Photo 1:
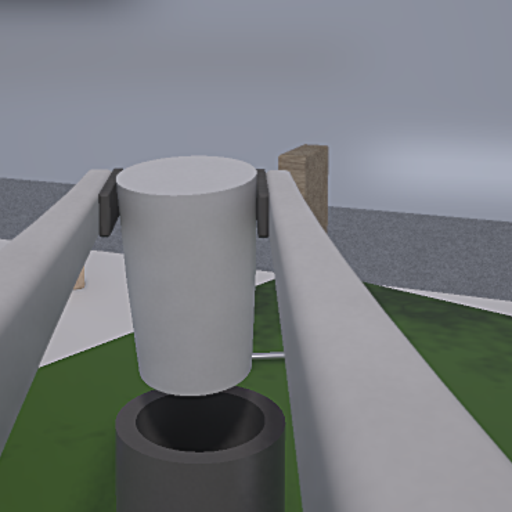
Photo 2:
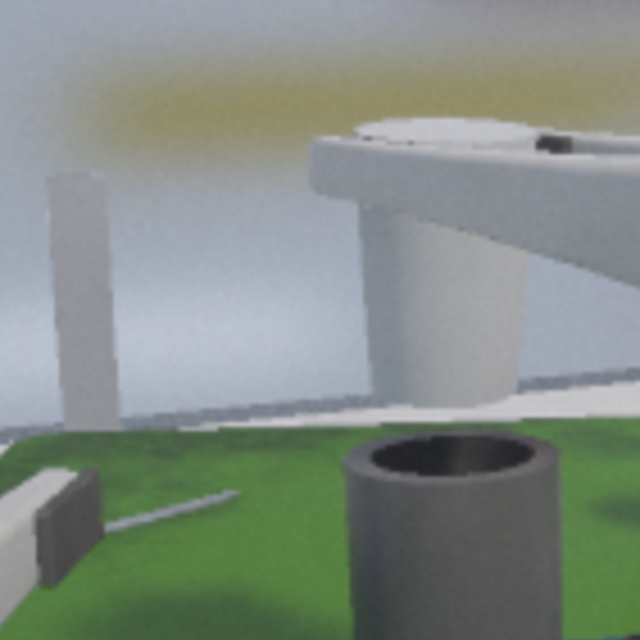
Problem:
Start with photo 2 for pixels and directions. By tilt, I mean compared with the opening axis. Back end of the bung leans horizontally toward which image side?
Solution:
Right

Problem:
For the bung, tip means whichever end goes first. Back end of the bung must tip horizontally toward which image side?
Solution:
Left

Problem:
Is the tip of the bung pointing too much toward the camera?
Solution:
No

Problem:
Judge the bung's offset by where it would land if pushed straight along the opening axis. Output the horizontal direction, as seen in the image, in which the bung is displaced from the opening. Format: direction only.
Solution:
left

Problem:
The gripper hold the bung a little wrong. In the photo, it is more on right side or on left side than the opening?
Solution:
Left side
